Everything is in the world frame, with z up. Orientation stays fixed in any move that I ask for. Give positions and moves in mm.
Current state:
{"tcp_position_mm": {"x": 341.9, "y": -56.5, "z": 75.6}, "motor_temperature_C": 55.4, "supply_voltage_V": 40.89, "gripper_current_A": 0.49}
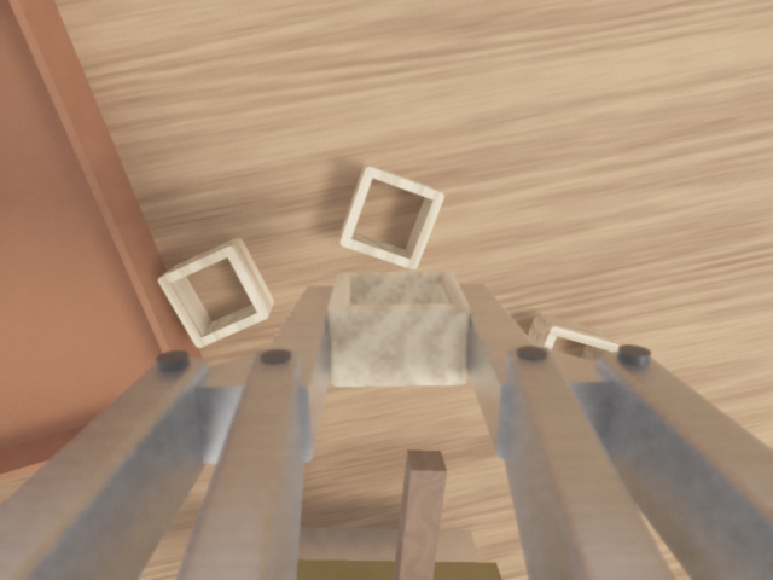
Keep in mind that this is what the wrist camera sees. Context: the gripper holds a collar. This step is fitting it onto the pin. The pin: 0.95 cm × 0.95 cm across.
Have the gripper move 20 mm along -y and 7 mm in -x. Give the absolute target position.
{"x": 334.9, "y": -76.5, "z": 75.6}
